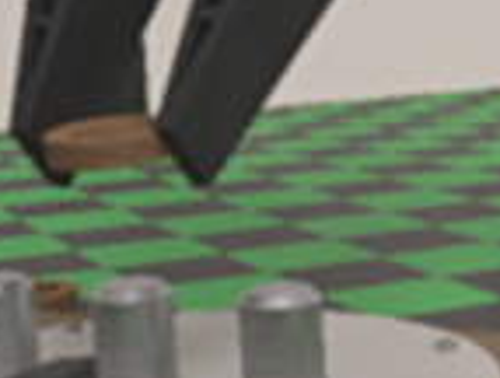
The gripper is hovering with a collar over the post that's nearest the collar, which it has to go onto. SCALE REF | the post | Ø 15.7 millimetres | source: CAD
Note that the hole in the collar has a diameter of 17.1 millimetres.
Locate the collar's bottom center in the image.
[119, 155]

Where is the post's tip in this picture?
[130, 283]

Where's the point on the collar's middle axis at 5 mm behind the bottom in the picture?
[115, 129]

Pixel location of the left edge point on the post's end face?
[99, 285]

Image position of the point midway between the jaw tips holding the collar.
[109, 159]

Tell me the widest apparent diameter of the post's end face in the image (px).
62

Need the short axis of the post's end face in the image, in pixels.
12

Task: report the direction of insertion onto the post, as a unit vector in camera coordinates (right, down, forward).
[0.04, 0.98, 0.20]

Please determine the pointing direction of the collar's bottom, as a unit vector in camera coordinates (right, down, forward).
[0.08, 0.96, 0.28]

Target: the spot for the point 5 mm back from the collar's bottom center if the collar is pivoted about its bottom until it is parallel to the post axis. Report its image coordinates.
[117, 128]

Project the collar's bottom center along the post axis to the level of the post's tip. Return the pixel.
[130, 283]

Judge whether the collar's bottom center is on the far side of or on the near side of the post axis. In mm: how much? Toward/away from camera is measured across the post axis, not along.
Hard to tell from this view: somewhere between 12 mm to the near side and 2 mm to the far side. A closer look or another angle would help.

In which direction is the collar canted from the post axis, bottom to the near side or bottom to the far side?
far side

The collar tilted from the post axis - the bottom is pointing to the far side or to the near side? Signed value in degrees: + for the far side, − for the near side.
4.0
